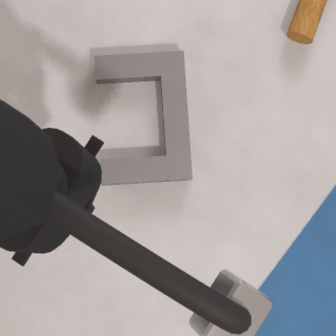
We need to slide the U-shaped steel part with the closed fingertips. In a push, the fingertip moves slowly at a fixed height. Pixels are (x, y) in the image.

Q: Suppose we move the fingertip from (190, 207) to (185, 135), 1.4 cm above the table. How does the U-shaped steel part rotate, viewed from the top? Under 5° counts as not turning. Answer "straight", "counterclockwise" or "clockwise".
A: counterclockwise
